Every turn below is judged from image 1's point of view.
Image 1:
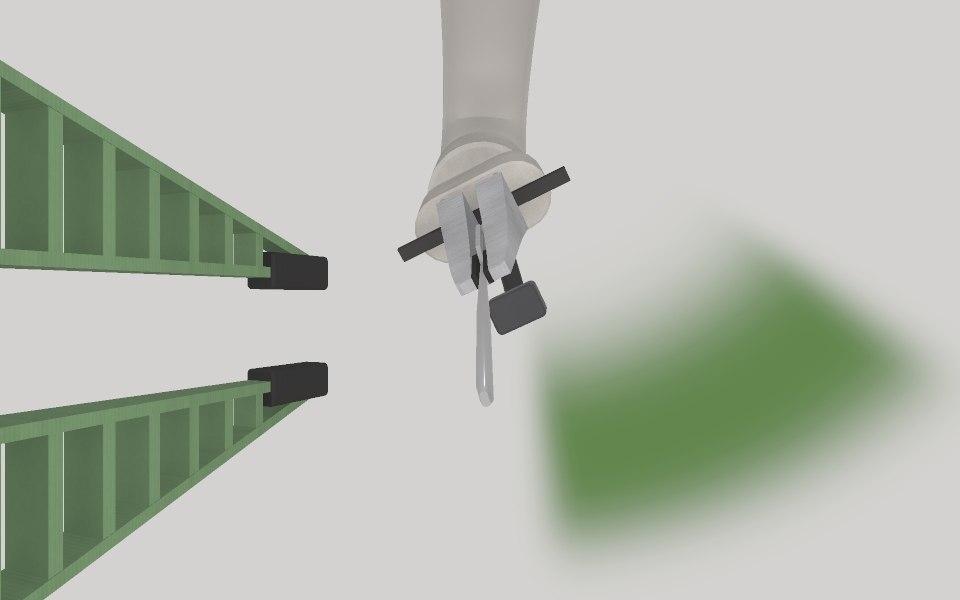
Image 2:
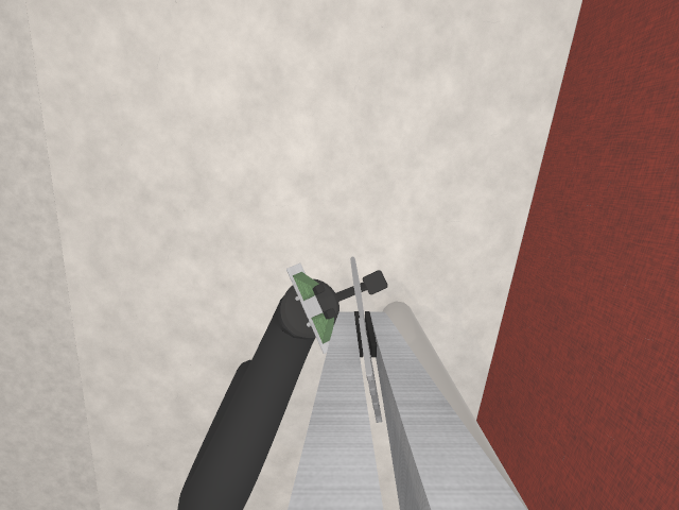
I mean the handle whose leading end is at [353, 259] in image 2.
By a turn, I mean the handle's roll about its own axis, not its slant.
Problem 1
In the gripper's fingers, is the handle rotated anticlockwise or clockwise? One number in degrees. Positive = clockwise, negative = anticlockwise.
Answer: 11.7
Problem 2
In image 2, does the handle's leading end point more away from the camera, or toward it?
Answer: away
